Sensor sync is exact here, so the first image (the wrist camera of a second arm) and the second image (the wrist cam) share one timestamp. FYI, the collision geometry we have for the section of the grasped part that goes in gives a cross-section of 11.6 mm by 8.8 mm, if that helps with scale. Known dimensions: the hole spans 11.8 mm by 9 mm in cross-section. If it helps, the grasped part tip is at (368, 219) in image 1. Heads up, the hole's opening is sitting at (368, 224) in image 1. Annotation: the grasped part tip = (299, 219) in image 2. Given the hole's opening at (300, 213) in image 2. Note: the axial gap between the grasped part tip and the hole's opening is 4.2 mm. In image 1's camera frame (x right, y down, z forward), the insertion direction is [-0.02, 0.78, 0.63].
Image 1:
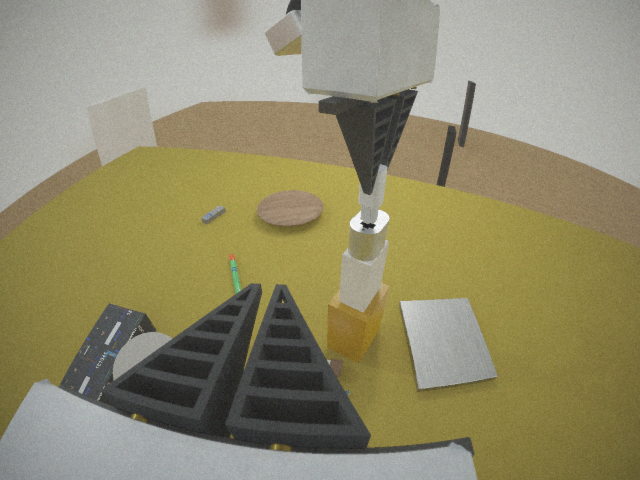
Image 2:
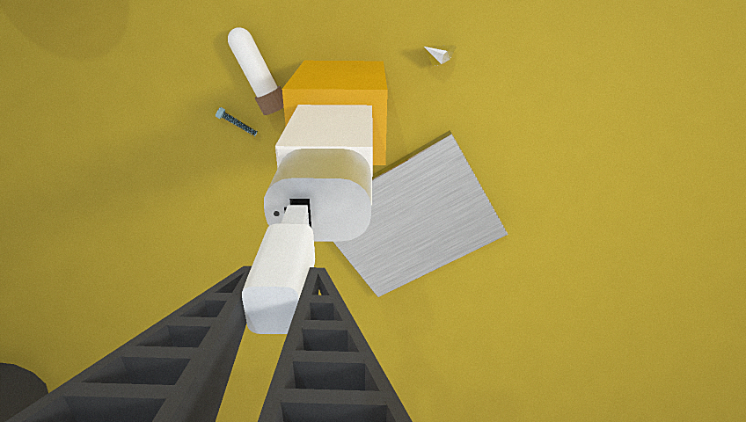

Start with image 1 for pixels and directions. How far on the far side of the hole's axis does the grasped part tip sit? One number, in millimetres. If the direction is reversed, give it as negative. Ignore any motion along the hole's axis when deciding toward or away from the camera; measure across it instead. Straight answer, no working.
0.0
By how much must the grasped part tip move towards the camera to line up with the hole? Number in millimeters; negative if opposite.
0.0
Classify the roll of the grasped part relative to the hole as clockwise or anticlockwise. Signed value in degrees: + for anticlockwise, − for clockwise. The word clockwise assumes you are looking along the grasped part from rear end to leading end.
0
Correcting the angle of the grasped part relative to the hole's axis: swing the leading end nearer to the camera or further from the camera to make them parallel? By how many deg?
0 degrees
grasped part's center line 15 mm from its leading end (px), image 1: (370, 203)
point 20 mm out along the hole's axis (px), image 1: (370, 202)
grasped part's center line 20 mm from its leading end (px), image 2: (289, 254)
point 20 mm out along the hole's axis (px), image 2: (291, 246)
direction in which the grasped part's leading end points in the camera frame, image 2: [0.00, -0.49, 0.87]
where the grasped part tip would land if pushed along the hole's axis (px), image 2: (300, 213)
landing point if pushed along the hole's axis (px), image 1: (368, 224)
